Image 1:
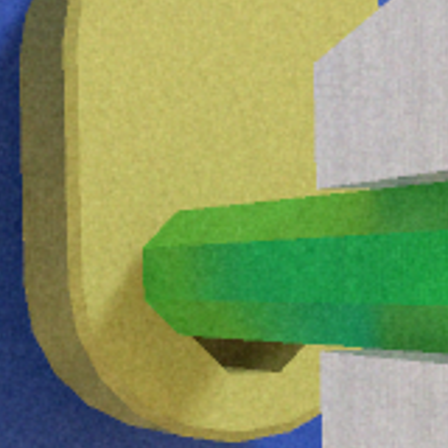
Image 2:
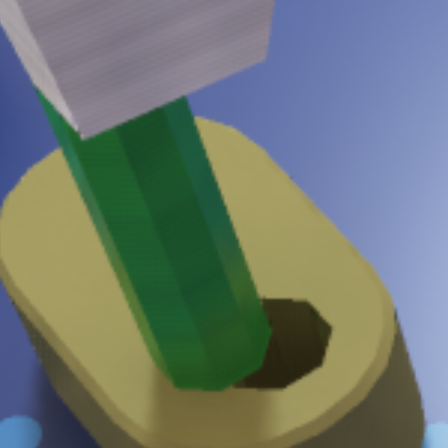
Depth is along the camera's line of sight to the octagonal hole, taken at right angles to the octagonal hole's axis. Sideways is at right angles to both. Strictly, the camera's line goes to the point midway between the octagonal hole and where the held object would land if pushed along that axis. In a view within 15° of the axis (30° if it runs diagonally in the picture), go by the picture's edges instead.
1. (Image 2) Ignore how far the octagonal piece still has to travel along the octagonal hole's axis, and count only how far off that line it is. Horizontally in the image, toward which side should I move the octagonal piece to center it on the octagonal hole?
The right.

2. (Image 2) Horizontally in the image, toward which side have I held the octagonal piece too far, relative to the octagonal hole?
The left.
